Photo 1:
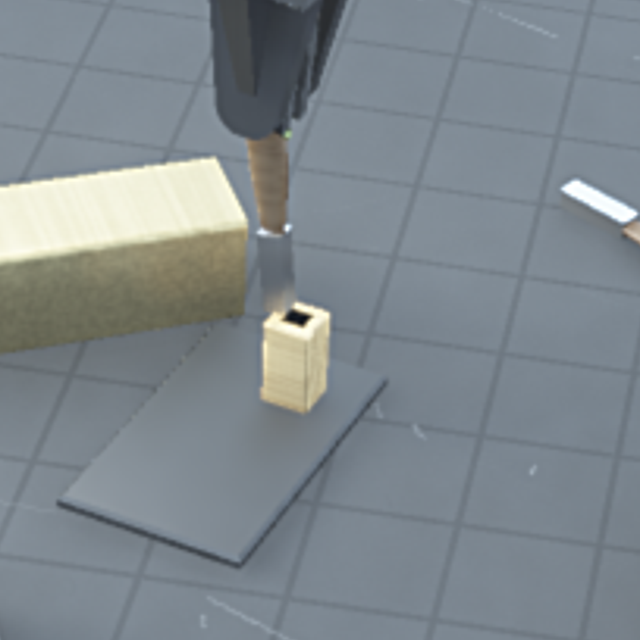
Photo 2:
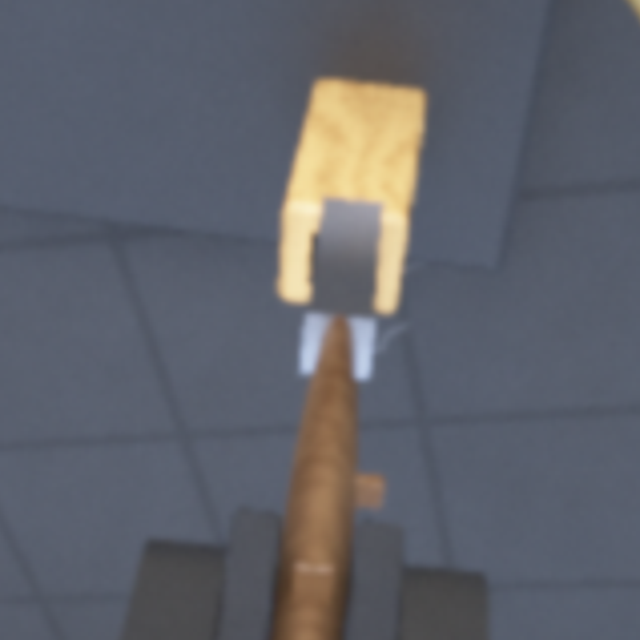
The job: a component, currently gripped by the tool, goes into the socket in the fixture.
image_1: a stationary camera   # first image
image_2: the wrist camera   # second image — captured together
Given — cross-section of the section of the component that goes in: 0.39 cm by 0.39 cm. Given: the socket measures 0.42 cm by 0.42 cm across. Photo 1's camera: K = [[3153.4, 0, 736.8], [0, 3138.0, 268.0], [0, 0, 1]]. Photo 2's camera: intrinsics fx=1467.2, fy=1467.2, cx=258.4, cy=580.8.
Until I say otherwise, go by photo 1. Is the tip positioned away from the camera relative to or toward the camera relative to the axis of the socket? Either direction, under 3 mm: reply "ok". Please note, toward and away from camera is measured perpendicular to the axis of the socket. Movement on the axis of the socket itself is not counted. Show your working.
Photo 1: tip at (279, 308), socket at (297, 318)
Photo 2: tip at (350, 225), socket at (340, 262)
Let g be the gap along the axis, d the offset away from photo 1's camera, and s the offset to the right in photo 1
s ≈ -2.8 mm
In photo 1 it looks 1.5 mm out along the axis: 0.79 g + 0.61 d = 1.5
In photo 2 it looks -2.4 mm out along the axis: 0.61 g - 0.4 d + 0.69 s = -2.4
Solving: g = 0.5 mm, d = 1.9 mm
=> ok
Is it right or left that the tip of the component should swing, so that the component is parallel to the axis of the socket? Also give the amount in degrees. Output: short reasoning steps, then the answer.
Tip at (279, 308)
20 mm back along its center line: (271, 197)
If it were straight, that would be at (283, 205)
The difference has a component of 12.7 px left
At about 6.55 px/mm, that's 12.7 / 6.55 = 1.9 mm
Its tail end leans asin(1.9 / 20) = 5° that way, so its tip points right
=> Left, 5°
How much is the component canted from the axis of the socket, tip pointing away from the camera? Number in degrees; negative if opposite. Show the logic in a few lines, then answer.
If it were straight, the component would be seen about 53° from end-on
It's seen about 59° from end-on
Its tail end leans 59 - 53 = 6° away from the camera, so its tip points toward the camera
=> -6
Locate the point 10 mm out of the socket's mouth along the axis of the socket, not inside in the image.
(299, 267)
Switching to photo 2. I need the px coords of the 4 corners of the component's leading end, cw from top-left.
(322, 194), (384, 200), (377, 255), (317, 249)
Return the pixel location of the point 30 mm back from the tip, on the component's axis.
(319, 523)
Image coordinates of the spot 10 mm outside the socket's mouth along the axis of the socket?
(320, 361)
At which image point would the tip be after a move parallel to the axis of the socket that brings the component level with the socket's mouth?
(351, 220)
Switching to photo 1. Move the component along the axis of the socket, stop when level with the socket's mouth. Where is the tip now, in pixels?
(279, 310)
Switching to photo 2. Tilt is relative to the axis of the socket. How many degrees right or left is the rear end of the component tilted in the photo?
3° right.
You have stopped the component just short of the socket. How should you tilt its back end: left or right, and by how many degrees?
Left, 3°
